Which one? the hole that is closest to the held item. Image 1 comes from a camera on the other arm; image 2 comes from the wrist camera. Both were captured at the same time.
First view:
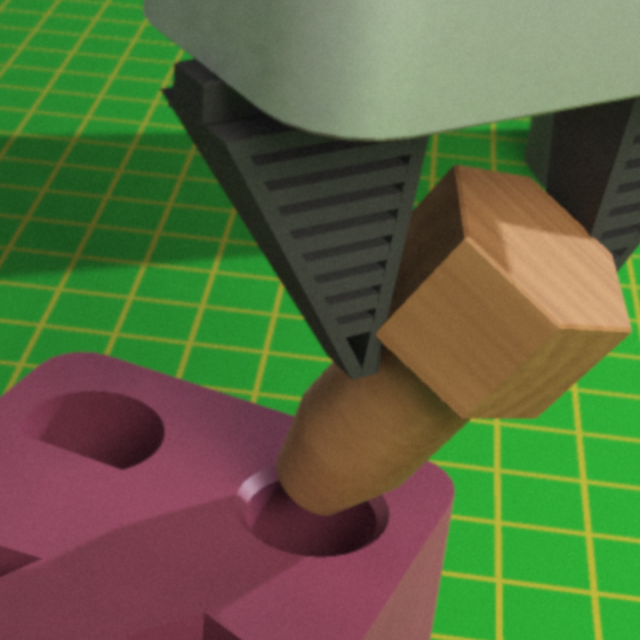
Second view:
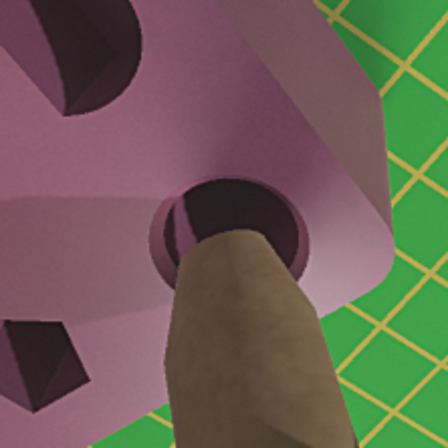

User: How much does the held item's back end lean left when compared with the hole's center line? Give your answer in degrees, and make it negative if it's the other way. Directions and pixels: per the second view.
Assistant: -26.2
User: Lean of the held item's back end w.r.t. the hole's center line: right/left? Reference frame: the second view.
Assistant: right
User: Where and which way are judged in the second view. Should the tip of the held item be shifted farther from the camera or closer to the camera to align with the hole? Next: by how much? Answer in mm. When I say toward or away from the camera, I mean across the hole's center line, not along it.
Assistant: 1.4 mm farther
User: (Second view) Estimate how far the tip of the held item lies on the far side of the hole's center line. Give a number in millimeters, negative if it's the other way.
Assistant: -1.4
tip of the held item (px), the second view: [223, 256]
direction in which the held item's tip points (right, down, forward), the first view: [-0.54, 0.61, 0.59]
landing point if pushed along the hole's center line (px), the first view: [307, 502]
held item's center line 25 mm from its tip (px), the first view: [395, 395]
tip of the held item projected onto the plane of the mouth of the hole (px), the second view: [229, 237]
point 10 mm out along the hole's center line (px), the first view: [316, 461]
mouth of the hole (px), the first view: [312, 507]
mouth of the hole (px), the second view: [229, 245]
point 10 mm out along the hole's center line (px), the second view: [217, 287]
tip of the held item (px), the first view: [310, 481]
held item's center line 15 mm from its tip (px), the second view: [245, 349]
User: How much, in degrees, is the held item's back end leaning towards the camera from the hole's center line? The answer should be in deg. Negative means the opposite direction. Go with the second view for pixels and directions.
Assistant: -17.8
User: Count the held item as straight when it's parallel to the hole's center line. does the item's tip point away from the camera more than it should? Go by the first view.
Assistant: yes
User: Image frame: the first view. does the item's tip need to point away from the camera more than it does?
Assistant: no
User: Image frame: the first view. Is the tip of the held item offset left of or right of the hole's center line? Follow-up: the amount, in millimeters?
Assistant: 0.8 mm left
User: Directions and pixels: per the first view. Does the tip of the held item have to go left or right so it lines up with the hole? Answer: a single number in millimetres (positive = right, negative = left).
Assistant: 0.8
